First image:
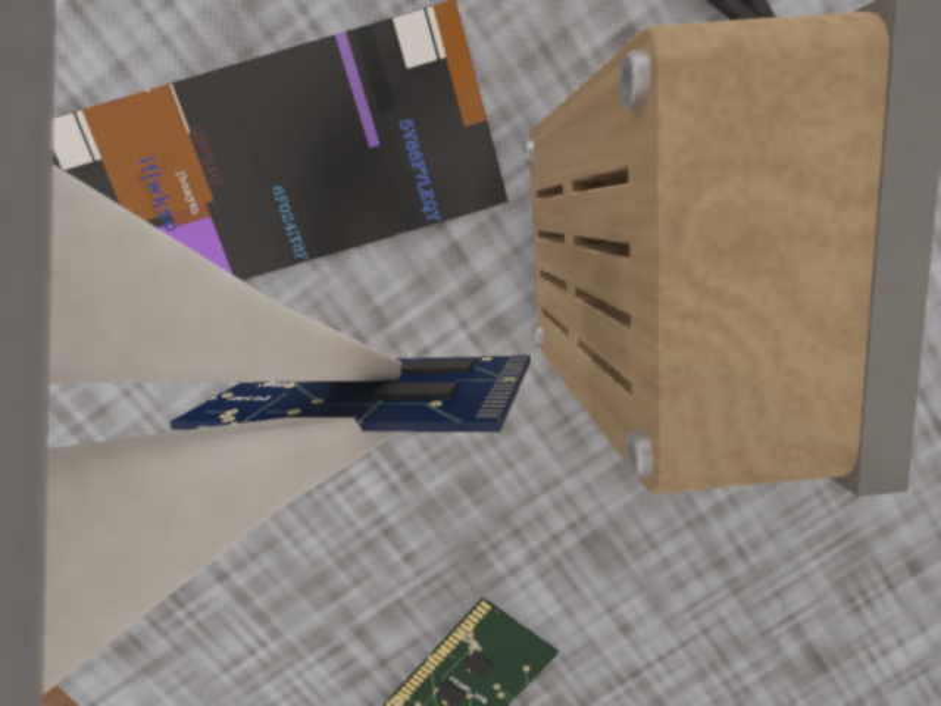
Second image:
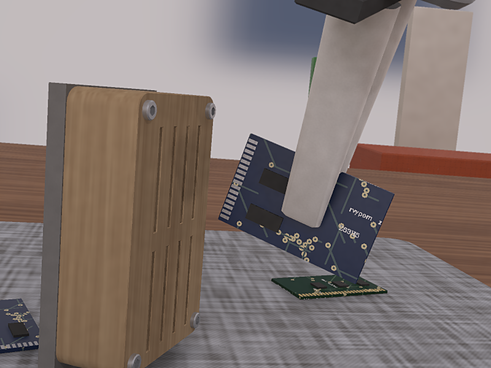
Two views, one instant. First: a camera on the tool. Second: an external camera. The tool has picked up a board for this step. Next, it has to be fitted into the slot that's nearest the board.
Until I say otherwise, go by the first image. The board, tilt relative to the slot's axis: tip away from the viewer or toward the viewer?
toward
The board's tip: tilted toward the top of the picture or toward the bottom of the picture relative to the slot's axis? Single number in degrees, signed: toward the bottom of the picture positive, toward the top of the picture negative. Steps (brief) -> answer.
Tip at [518, 387]
50 mm back along its center line: [257, 390]
If it were straight, that would be at [221, 414]
The difference has a component of 20.3 px toward the top of the picture
At about 5.61 px/mm, that's 20.3 / 5.61 = 3.6 mm
Its back end leans asin(3.6 / 50) = 4° that way, so its tip points toward the bottom of the picture
Answer: 4
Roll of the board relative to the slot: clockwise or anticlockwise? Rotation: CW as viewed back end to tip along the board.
clockwise
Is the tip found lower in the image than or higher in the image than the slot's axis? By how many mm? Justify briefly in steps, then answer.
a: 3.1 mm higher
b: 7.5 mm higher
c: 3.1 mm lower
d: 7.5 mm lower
Tip at [518, 387], slot at [598, 362]
Gap along the axis ≈ 14.0 mm
Pushed straight in, it lands at [599, 380]
Its miss has a component of 18.1 px toward the bottom of the picture
Scale that way ≈ 5.88 px/mm
Offset = 18.1 / 5.88 = 3.1 mm
Answer: c
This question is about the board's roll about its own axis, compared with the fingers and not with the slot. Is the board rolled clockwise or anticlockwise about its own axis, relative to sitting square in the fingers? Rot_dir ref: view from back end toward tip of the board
clockwise
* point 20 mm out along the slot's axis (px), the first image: [481, 372]
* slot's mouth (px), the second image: [196, 173]
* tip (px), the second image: [234, 176]
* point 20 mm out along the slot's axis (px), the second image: [246, 179]
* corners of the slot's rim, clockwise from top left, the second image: [198, 126], [200, 126], [194, 218], [192, 219]
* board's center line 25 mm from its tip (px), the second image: [295, 203]
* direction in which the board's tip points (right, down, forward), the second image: [-0.88, -0.39, 0.28]
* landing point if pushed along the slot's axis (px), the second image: [199, 172]
